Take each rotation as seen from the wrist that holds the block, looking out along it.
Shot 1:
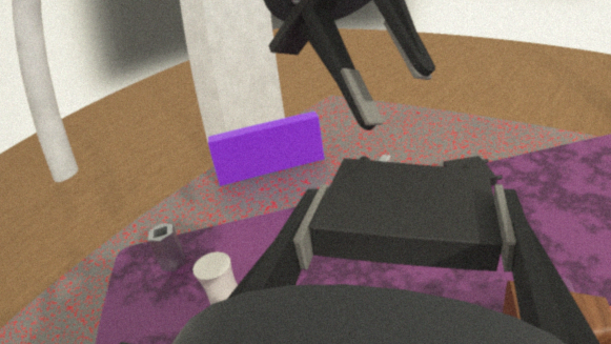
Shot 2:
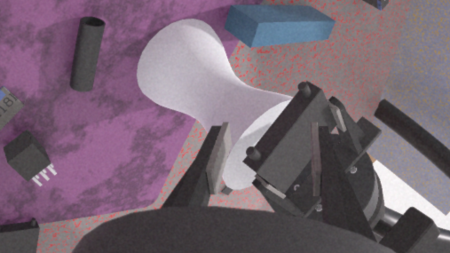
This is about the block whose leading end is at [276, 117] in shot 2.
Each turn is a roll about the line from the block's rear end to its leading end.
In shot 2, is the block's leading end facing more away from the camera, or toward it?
toward
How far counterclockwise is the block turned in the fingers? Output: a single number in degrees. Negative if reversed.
-6
